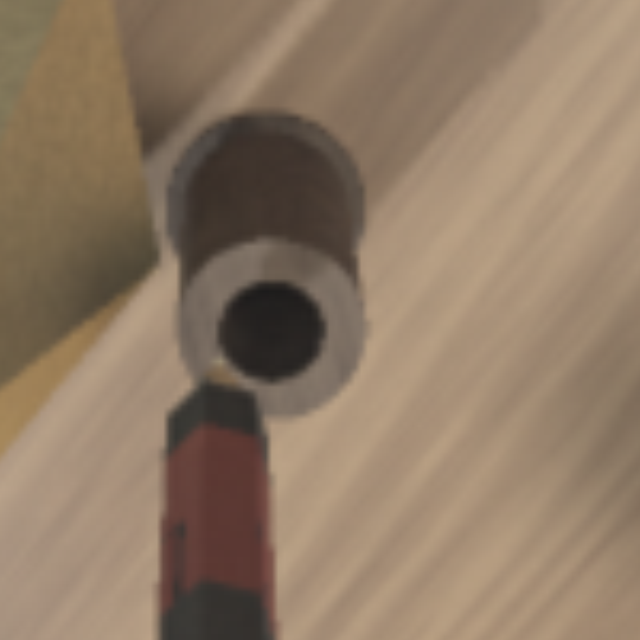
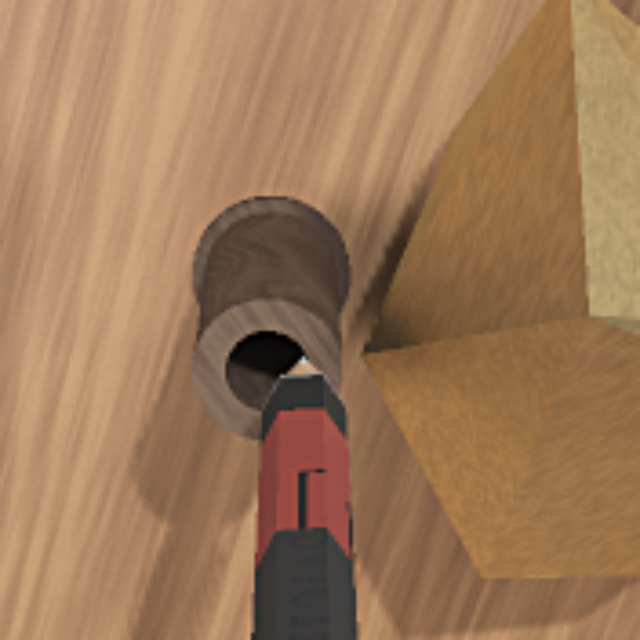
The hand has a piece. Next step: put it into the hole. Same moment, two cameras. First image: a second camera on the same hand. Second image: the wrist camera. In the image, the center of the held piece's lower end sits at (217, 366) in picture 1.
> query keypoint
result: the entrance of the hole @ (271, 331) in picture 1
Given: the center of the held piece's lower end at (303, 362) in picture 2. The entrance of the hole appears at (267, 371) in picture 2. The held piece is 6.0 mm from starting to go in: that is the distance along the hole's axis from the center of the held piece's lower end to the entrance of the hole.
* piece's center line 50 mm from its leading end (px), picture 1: (217, 561)
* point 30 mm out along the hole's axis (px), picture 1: (276, 435)
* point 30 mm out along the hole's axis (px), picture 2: (264, 454)
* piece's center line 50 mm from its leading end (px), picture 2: (304, 512)
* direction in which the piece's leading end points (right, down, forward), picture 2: [-0.01, -0.46, 0.89]
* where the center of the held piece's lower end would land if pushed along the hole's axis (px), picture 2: (303, 347)
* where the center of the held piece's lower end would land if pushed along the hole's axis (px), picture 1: (217, 346)

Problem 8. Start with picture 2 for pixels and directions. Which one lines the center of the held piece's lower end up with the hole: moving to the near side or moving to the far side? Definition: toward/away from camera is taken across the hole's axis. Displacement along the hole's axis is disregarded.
far side

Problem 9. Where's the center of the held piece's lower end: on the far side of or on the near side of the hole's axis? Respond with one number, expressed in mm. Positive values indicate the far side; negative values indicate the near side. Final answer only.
-3.6

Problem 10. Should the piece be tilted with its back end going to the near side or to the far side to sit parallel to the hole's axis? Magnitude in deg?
0°

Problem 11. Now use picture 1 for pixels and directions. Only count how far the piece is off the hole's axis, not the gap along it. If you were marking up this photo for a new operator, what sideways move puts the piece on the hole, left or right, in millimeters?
Right, 5.9 mm

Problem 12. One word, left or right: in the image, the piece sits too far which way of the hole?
left
